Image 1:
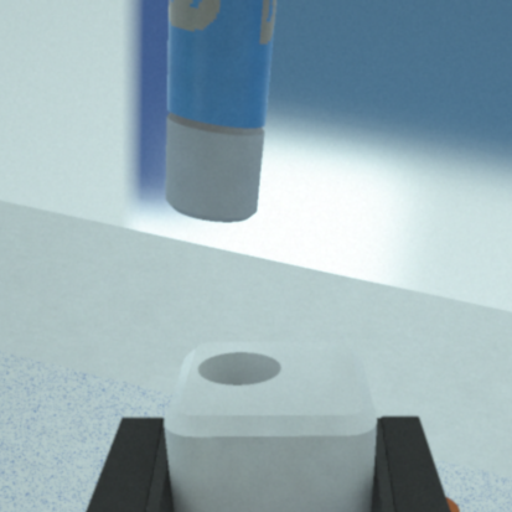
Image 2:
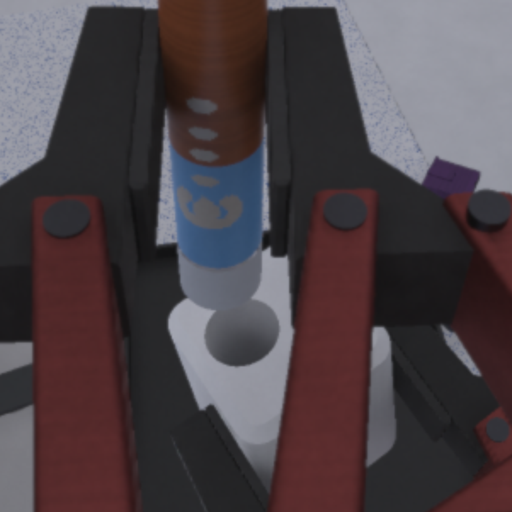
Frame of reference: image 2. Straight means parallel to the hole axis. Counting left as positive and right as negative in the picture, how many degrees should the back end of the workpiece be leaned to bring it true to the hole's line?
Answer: 8°

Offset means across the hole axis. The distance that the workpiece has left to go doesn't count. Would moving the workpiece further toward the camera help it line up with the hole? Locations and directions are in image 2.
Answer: No

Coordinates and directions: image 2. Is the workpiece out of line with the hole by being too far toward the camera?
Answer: Yes

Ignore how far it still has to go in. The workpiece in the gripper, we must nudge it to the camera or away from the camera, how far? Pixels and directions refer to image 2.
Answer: Away from the camera, 5.6 mm.
